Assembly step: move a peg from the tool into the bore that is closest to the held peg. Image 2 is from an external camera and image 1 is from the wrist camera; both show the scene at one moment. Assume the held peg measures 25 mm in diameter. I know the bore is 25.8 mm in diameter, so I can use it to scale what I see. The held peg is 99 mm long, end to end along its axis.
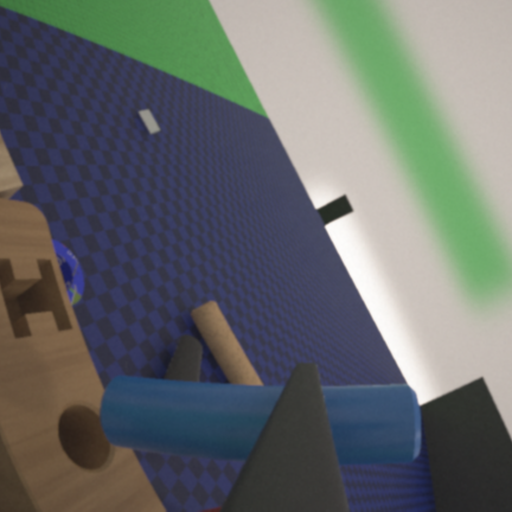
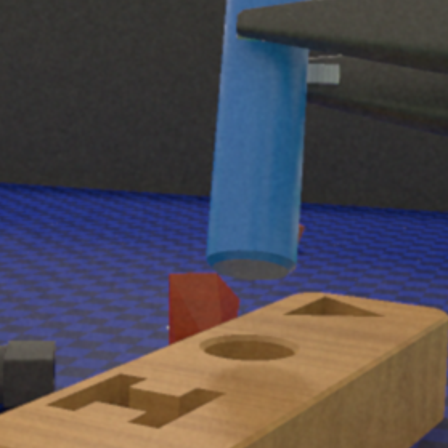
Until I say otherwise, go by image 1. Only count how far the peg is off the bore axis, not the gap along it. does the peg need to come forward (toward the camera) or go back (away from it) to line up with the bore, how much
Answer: back, 2.8 mm
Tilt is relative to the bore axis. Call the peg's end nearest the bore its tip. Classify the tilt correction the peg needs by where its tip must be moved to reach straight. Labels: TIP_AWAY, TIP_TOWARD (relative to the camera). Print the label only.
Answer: TIP_AWAY
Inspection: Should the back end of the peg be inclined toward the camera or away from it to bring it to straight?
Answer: The back end should be inclined 13° toward the camera.
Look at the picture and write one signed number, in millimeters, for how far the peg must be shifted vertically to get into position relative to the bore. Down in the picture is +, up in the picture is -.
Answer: +5.3 mm
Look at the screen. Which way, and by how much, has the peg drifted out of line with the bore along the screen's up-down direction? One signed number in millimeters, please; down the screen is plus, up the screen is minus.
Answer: -5.3 mm
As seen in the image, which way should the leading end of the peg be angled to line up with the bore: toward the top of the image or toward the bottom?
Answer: bottom
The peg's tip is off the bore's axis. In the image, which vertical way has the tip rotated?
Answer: Up
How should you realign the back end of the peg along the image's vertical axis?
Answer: Tilt it up
